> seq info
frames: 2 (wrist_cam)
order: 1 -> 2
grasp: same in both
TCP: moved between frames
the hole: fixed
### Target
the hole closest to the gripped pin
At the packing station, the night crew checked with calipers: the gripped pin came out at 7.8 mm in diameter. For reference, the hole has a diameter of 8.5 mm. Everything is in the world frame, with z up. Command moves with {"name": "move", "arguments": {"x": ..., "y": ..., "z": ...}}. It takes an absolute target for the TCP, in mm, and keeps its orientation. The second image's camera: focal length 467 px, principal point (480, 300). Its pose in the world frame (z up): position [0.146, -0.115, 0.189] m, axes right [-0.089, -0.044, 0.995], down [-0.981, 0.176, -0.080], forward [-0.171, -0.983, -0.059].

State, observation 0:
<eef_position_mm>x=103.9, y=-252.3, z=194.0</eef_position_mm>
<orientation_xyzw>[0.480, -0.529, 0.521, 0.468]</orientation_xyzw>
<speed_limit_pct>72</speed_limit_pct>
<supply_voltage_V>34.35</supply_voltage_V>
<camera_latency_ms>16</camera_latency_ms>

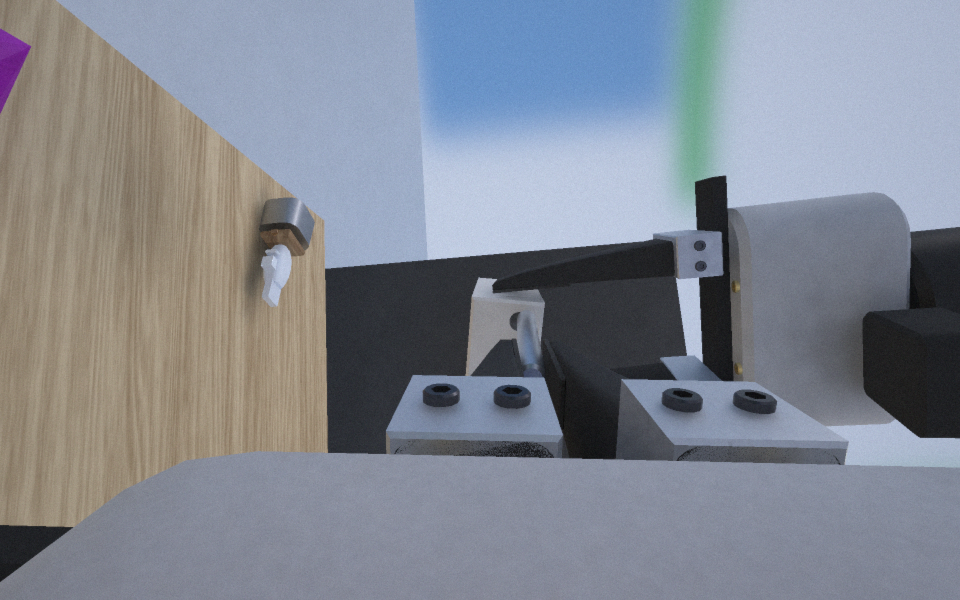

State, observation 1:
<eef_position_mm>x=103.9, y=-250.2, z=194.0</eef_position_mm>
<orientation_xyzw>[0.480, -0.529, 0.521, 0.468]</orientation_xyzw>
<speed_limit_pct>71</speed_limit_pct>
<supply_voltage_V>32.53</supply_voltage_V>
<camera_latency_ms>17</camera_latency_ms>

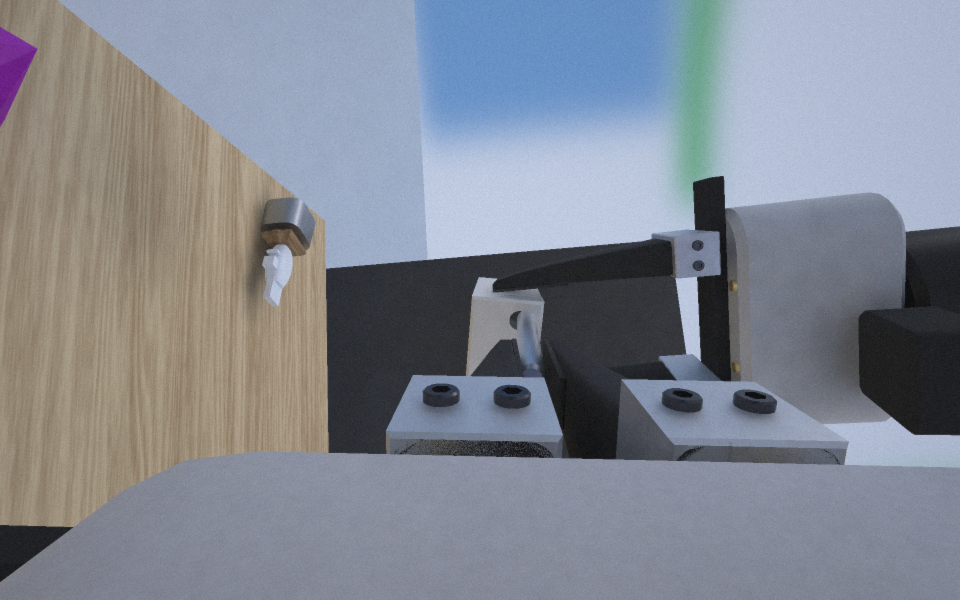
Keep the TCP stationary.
{"name": "move", "arguments": {"x": 103.9, "y": -250.2, "z": 194.0}}
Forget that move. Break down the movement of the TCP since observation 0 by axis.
x=0.0, y=2.1, z=0.0
